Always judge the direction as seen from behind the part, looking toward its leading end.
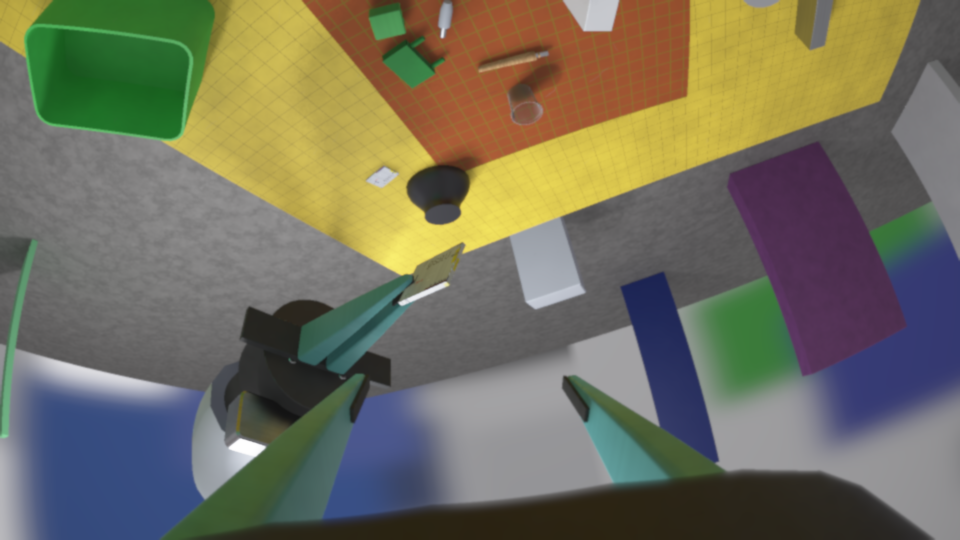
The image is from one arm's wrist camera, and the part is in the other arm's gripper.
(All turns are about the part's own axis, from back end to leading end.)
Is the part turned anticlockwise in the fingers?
yes
